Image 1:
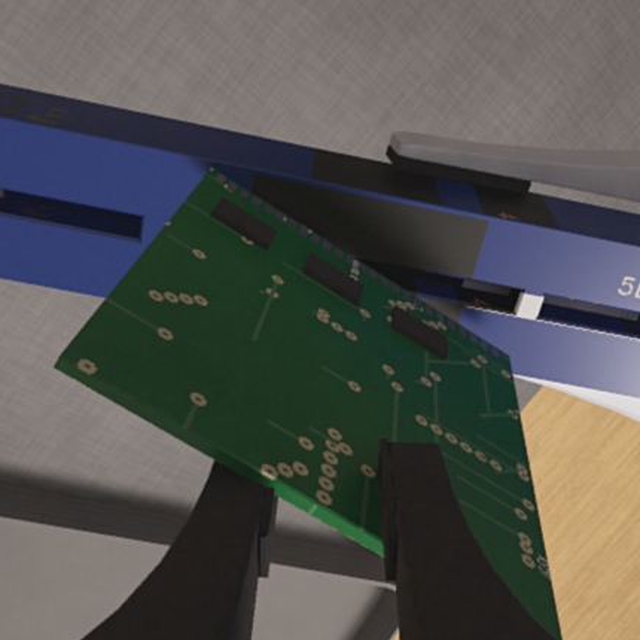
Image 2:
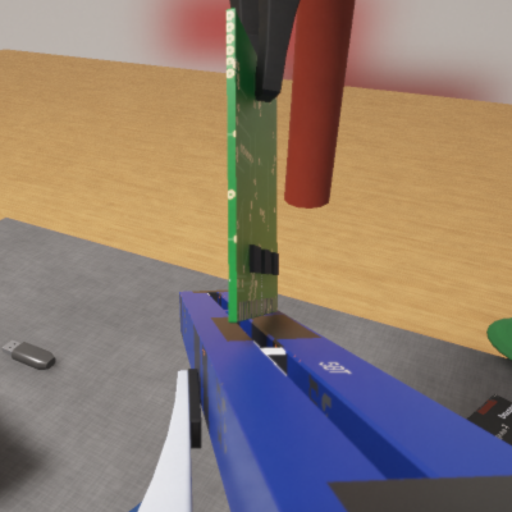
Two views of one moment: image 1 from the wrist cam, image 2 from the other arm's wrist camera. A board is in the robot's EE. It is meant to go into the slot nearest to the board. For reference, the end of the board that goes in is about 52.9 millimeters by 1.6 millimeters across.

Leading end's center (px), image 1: (361, 268)
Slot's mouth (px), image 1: (344, 268)
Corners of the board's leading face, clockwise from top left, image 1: (215, 169), (505, 352), (499, 360), (210, 178)
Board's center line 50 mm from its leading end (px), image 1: (329, 458)
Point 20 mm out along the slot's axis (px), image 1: (344, 330)
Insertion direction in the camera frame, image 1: [0.01, -0.45, 0.89]
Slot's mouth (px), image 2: (248, 325)
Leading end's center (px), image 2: (257, 316)
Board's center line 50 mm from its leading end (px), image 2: (256, 99)
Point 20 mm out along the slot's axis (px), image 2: (247, 241)
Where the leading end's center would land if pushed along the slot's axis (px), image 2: (257, 326)
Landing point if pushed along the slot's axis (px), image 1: (361, 261)
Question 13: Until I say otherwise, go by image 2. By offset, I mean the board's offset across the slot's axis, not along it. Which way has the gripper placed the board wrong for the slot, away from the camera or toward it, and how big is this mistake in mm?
Toward the camera, 2.0 mm.
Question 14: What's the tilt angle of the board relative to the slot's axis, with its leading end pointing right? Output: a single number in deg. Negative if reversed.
0
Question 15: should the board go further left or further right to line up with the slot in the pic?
further left
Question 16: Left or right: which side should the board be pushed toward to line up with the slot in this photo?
left
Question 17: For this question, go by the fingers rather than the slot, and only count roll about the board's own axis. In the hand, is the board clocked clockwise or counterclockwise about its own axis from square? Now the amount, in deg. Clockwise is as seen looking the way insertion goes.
Clockwise, 31°
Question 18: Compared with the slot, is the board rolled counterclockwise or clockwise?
Clockwise
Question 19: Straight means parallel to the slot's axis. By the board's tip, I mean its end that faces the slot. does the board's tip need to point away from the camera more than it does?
yes
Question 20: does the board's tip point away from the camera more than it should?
no
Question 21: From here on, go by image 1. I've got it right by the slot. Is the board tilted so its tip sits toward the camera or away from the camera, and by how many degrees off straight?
Tip away from the camera, 3°
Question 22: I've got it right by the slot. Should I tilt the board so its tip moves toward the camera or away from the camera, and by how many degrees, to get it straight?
Tip toward the camera, 3°
